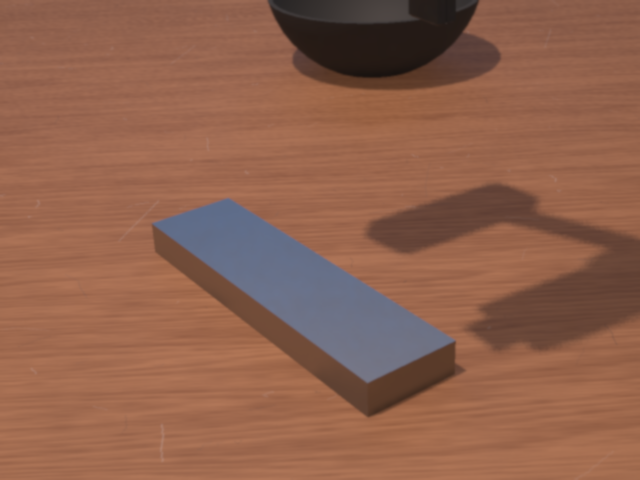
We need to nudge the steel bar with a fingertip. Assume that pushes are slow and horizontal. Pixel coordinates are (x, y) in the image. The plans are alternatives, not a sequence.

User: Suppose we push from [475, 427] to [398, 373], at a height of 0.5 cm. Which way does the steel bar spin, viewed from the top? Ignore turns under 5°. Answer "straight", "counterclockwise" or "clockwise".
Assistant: straight

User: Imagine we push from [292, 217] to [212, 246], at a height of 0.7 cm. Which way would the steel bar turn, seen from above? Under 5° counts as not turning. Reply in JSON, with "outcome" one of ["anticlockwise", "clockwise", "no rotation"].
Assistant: {"outcome": "anticlockwise"}
